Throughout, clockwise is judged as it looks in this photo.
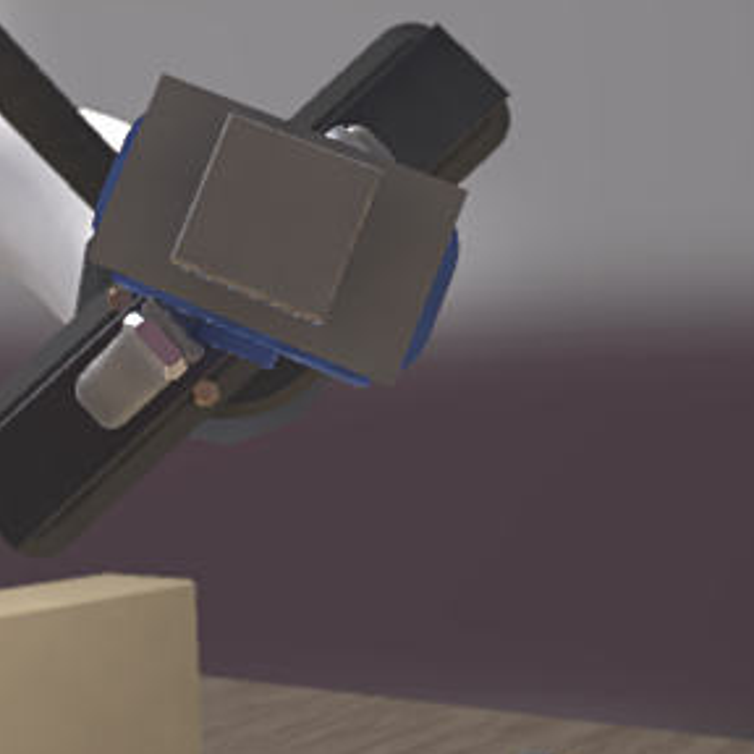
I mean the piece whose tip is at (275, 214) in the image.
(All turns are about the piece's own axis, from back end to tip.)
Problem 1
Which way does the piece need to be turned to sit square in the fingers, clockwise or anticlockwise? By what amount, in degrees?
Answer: clockwise, 25°

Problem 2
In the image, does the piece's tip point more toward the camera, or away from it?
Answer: toward
